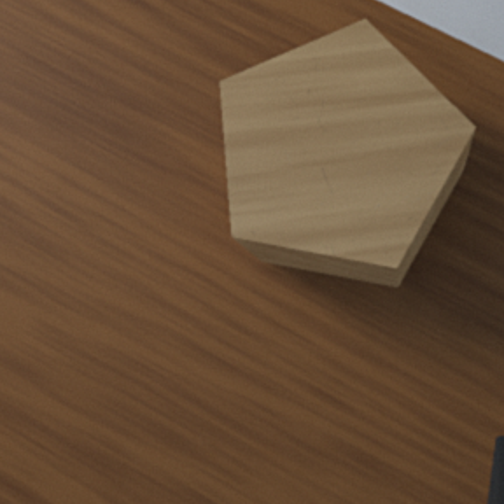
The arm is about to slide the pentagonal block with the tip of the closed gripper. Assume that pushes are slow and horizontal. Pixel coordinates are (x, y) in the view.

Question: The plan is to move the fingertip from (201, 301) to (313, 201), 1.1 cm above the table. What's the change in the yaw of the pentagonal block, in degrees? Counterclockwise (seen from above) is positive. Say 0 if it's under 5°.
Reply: 0
